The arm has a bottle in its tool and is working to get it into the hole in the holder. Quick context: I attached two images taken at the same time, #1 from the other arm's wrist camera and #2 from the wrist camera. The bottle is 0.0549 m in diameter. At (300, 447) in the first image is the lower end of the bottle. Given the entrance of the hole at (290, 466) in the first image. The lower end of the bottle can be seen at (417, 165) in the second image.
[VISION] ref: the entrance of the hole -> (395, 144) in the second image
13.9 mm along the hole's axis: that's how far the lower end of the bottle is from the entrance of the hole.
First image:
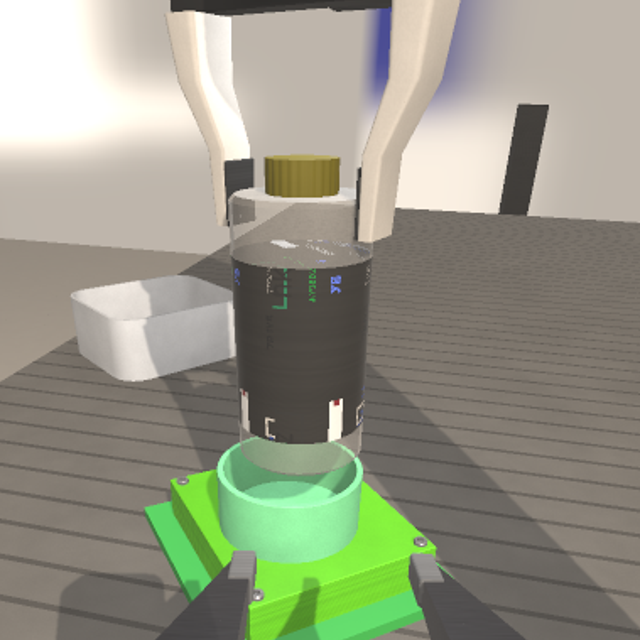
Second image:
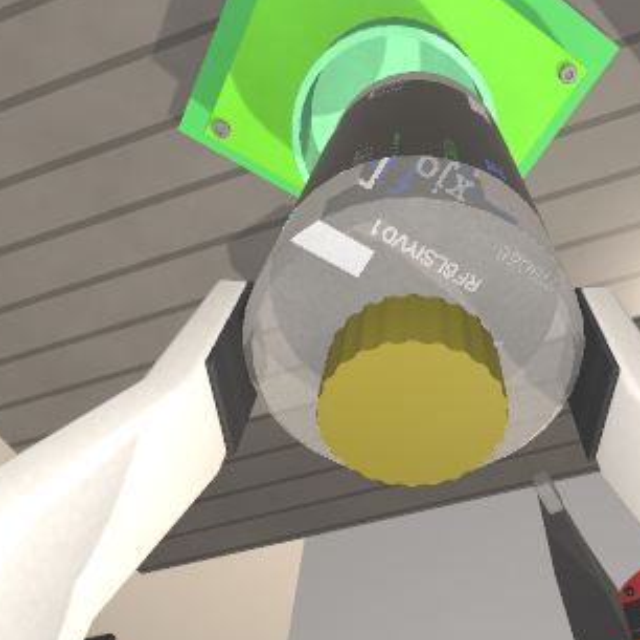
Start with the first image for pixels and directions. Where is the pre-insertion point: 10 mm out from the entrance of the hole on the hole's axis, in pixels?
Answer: (290, 447)

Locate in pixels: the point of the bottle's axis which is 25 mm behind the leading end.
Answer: (300, 396)

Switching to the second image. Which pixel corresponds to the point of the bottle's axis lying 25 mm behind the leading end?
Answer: (416, 192)

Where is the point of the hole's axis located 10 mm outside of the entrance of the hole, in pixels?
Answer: (394, 152)

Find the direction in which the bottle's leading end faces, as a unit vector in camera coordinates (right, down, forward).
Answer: [0.00, -0.57, 0.82]

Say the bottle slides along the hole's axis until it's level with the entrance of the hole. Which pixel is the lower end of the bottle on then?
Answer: (416, 152)

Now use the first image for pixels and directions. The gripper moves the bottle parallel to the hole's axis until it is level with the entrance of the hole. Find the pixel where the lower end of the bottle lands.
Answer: (299, 472)

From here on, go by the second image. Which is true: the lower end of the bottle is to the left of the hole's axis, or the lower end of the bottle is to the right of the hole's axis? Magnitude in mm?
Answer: right, 7 mm

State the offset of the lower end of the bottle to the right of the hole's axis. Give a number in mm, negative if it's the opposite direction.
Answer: 7

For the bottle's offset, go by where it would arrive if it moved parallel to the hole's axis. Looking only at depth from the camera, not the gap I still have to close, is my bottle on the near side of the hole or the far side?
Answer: It's on the far side.

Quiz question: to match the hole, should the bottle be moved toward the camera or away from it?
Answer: Toward it

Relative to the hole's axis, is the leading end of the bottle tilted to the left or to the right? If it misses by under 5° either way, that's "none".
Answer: none

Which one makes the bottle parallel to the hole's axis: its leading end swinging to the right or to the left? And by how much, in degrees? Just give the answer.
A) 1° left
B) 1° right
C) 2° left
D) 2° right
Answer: C

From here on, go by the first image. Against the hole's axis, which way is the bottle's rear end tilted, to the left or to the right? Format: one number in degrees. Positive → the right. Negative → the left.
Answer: -1

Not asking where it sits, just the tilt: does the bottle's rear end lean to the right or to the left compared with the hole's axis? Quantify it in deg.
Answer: left, 1°
